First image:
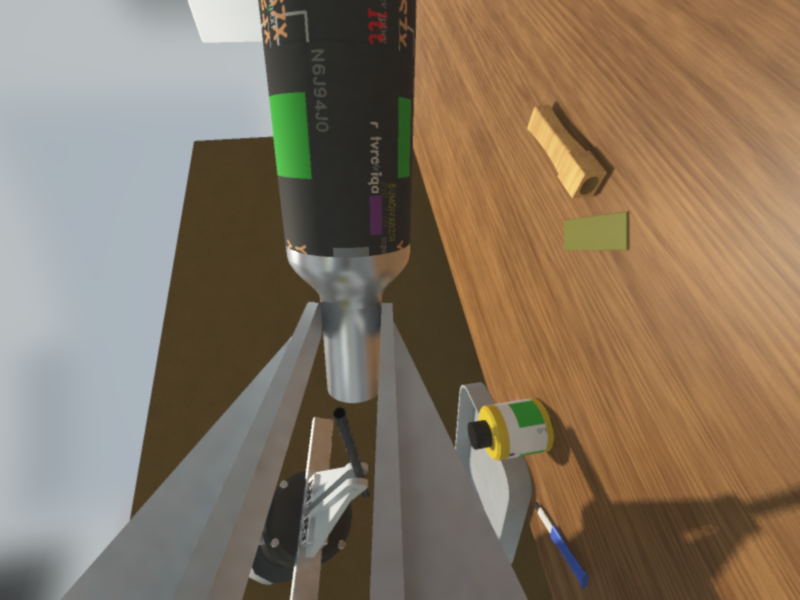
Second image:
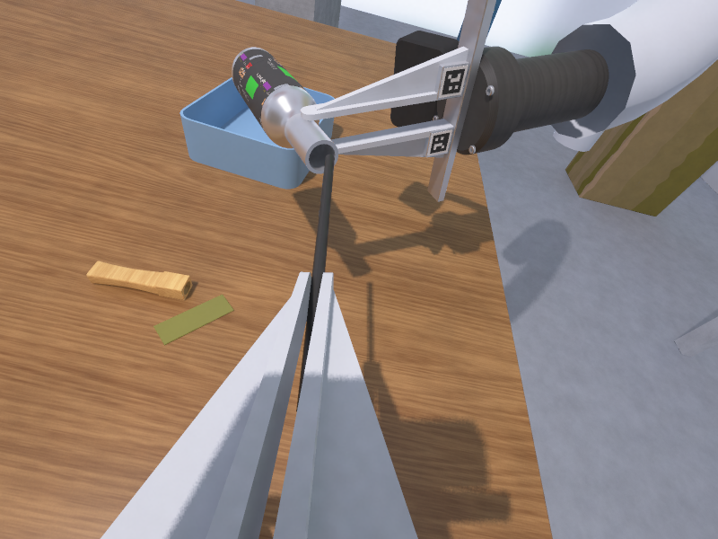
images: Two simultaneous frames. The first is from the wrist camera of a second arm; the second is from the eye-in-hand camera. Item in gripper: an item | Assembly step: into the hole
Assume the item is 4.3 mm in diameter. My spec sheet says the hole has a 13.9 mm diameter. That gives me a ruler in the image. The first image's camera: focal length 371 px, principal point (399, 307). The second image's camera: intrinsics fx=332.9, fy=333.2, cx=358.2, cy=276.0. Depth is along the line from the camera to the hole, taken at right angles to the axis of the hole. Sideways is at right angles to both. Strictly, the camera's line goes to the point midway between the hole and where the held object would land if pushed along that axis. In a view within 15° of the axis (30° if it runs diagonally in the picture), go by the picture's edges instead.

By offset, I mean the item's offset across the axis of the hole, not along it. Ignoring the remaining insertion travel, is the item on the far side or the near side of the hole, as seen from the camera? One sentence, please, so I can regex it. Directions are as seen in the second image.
It is on the near side.
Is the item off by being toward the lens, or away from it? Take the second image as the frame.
Toward the lens, 5.2 mm.
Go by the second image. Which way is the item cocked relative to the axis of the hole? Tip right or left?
Right
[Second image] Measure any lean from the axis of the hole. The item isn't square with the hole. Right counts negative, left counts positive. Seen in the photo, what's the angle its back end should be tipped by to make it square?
-23.7°
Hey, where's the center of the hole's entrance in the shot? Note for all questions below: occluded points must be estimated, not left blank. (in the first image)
(355, 385)
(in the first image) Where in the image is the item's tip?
(339, 413)
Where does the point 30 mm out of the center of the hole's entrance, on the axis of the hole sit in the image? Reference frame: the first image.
(358, 455)
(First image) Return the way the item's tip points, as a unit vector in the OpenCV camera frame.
[-0.01, -0.63, -0.77]
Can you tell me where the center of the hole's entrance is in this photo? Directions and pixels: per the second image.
(322, 157)
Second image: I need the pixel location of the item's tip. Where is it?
(330, 158)
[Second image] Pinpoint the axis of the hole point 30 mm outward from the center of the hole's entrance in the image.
(348, 190)
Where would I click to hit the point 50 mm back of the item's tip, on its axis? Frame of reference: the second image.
(322, 235)
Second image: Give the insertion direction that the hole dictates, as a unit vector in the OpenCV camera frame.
[-0.45, -0.69, 0.57]
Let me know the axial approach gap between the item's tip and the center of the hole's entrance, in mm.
11.6 mm
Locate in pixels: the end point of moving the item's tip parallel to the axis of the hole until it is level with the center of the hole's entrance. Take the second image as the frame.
(320, 146)
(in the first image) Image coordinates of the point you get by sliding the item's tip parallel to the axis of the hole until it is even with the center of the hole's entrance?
(337, 384)
